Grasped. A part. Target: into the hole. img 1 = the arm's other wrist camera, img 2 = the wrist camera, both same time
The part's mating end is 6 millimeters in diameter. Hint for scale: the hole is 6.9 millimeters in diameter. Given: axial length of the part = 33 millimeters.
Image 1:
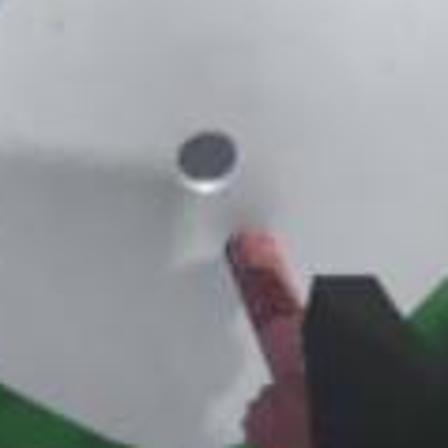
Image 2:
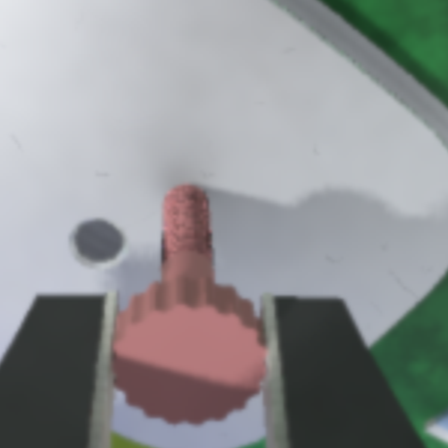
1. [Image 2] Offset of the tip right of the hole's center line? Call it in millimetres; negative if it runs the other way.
11

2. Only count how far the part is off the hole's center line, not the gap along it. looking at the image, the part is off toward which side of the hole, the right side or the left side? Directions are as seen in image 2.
the right side

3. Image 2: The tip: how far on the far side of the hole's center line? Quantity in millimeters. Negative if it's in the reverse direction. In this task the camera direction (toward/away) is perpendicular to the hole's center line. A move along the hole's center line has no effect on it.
-8

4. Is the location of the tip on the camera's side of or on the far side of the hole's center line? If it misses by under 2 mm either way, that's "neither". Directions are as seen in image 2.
Camera's side

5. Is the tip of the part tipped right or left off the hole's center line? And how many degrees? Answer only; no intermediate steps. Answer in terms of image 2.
1° left

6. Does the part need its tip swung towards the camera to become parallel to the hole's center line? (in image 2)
Yes
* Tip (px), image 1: [248, 246]
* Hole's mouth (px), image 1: [208, 161]
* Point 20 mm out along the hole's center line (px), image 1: [243, 260]
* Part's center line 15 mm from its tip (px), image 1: [280, 323]
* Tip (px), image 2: [186, 203]
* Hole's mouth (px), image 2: [98, 244]
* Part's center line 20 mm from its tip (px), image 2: [187, 288]
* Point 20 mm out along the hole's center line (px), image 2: [78, 337]
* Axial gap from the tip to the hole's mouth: 0 mm
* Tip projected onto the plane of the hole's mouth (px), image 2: [186, 202]
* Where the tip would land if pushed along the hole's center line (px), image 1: [248, 245]

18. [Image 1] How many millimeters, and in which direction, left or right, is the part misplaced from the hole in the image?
1 mm, right

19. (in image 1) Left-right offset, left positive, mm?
-1 mm
